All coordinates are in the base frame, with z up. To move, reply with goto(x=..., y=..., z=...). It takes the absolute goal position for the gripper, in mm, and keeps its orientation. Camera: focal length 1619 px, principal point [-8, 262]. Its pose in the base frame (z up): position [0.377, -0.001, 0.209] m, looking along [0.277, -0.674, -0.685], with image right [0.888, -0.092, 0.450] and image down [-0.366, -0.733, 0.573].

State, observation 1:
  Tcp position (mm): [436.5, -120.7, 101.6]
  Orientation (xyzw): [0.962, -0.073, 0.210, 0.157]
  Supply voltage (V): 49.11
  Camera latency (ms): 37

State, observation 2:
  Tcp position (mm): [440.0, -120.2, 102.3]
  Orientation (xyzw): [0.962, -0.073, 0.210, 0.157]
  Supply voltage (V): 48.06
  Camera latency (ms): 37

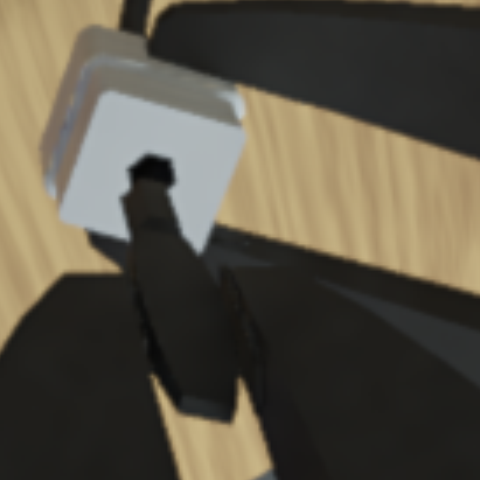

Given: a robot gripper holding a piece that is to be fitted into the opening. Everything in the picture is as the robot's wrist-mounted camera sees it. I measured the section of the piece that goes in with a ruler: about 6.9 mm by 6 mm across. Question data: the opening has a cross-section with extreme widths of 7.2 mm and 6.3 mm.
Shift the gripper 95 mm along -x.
goto(x=345.0, y=-120.2, z=102.3)

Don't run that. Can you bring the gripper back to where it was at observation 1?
goto(x=436.5, y=-120.7, z=101.6)
